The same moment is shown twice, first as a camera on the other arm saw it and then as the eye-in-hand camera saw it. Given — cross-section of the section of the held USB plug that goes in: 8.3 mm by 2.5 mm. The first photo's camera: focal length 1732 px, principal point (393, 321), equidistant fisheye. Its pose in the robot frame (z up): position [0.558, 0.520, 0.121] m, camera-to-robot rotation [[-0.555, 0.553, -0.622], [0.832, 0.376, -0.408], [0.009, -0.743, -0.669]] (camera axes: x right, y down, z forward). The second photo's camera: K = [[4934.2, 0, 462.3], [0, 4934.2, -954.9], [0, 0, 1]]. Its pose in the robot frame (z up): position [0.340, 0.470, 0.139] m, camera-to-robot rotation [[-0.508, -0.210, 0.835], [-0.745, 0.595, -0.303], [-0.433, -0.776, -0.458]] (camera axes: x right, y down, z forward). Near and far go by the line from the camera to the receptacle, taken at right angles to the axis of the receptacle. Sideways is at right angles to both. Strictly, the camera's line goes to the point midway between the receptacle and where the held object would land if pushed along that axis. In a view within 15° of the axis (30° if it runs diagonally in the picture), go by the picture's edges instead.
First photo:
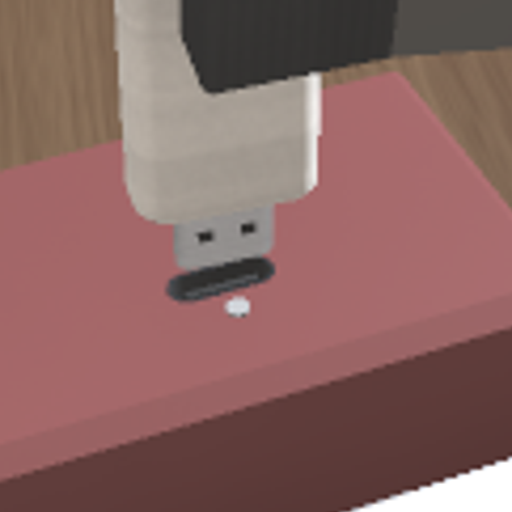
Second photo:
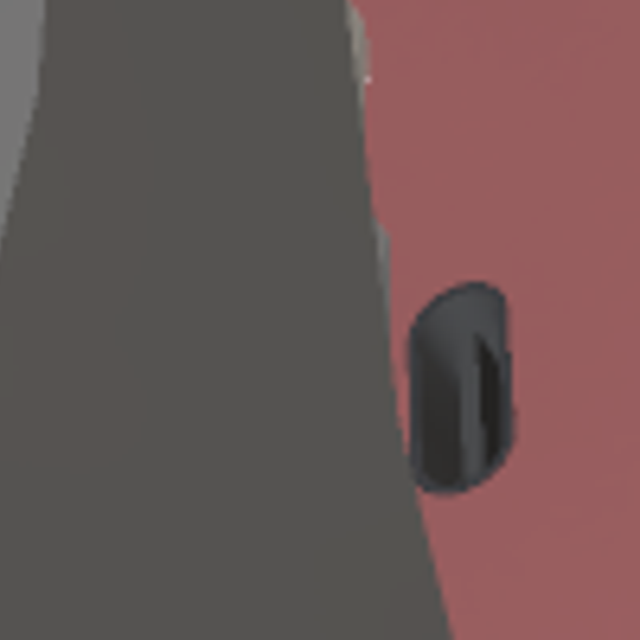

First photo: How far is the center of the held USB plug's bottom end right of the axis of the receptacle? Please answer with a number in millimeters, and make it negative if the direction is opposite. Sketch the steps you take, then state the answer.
Leading end at (223, 255), receptacle at (220, 278)
Gap along the axis ≈ 4.1 mm
Pushed straight in, it lands at (226, 292)
Its miss has a component of 4.6 px right
Scale that way ≈ 11.77 px/mm
Offset = 4.6 / 11.77 = 0.4 mm
Answer: +0.4
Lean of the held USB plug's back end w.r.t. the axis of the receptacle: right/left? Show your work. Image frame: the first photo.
Leading end at (223, 255)
10 mm back along its center line: (221, 156)
If it were straight, that would be at (216, 158)
The difference has a component of 4.3 px right
At about 12.59 px/mm, that's 4.3 / 12.59 = 0.3 mm
Its back end leans asin(0.3 / 10) = 2° that way, so its leading end points left
Answer: right
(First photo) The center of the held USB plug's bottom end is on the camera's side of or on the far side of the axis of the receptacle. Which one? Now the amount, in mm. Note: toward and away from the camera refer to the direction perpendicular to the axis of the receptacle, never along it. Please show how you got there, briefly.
The first photo: leading end at (223, 255), receptacle at (220, 278)
The second photo: leading end at (359, 324), receptacle at (460, 387)
Let g be the gap along the axis, d the offset away from the first photo's camera, and s the offset to the right in the first photo
s ≈ 0.4 mm
In the first photo it looks 1.9 mm out along the axis: 0.76 g + 0.65 d = 1.9
In the second photo it looks 3.7 mm out along the axis: 0.76 g - 0.41 d - 0.5 s = 3.7
Solving: g = 4.1 mm, d = -1.9 mm
Answer: 1.9 mm to the camera's side
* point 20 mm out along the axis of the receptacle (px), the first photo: (206, 84)
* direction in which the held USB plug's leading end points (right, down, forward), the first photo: [-0.04, 0.76, 0.65]
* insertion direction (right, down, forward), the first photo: [-0.01, 0.74, 0.67]
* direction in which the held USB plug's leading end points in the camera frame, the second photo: [0.42, 0.76, 0.49]
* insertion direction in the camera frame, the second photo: [0.43, 0.78, 0.46]
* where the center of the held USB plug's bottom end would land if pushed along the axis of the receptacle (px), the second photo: (412, 401)
